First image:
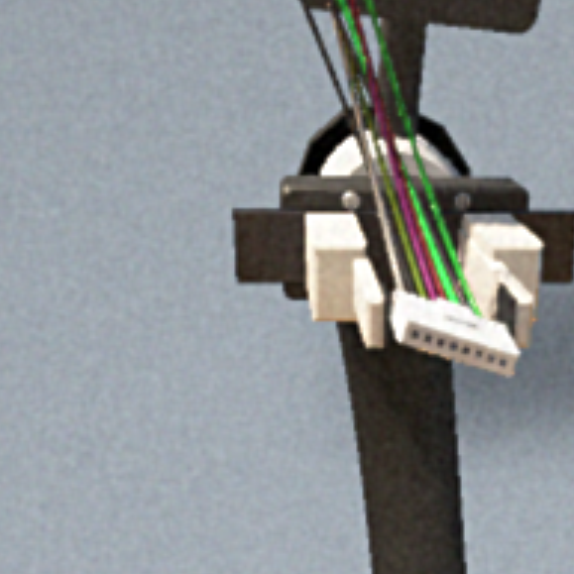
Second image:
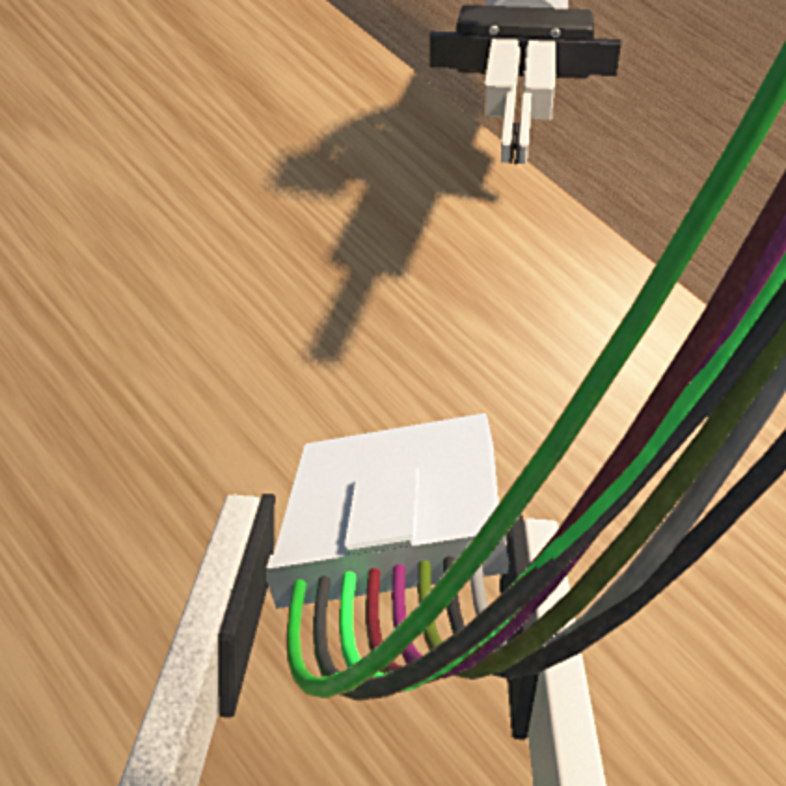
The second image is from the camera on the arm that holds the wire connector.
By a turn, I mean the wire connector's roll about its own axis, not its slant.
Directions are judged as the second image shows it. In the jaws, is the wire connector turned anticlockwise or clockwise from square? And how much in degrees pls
Anticlockwise, 16.9°
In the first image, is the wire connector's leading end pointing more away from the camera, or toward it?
Toward
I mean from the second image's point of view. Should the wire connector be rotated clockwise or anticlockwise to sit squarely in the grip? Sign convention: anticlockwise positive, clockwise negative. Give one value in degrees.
-16.9
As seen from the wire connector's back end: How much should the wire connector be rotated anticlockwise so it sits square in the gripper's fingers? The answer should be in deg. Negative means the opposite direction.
-16.9
